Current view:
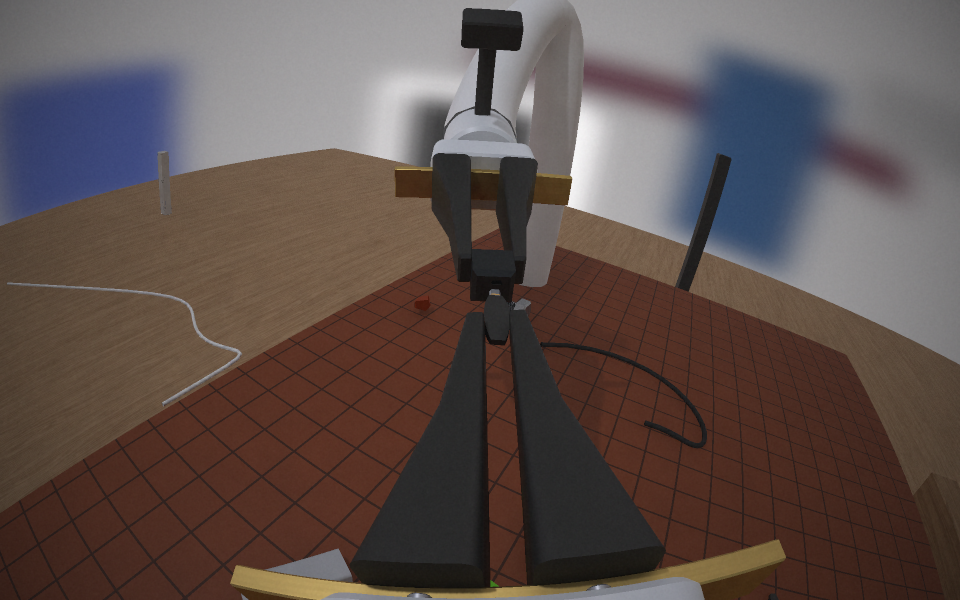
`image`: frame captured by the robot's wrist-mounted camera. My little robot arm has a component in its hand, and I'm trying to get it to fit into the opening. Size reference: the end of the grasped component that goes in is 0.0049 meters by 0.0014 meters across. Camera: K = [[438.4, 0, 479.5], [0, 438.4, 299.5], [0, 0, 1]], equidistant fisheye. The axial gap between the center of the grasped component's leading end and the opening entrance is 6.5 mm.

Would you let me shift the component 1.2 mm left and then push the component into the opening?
Not yet. That move goes the wrong way. Tilt the component's rear end 6° away from the camera, pivoting on its tip. Shift the component 1.2 mm right. Then slide it straight in.
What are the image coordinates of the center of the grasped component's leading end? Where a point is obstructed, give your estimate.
(495, 290)
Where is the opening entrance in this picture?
(496, 282)
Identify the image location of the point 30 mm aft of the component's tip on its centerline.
(497, 329)
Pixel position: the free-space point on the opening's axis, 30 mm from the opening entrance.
(501, 324)
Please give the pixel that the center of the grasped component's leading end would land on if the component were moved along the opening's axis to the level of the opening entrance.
(494, 282)
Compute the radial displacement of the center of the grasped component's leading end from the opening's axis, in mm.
1.3 mm
